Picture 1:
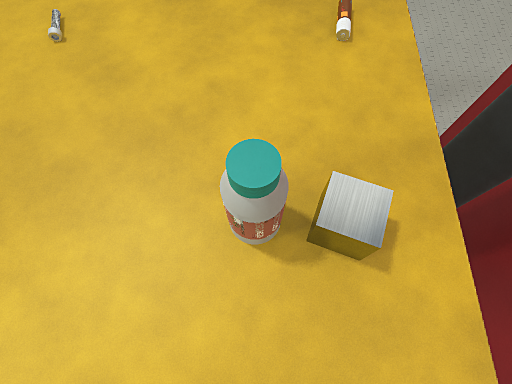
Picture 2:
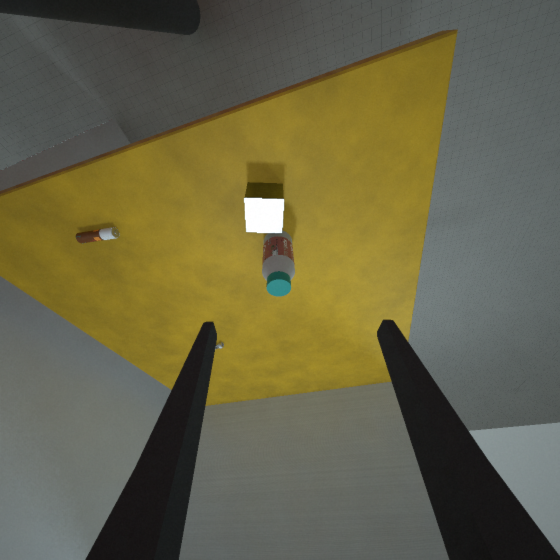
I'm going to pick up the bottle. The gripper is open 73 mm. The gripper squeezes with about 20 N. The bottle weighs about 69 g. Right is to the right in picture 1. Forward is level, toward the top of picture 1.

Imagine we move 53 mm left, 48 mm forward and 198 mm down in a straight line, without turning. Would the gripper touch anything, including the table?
No.
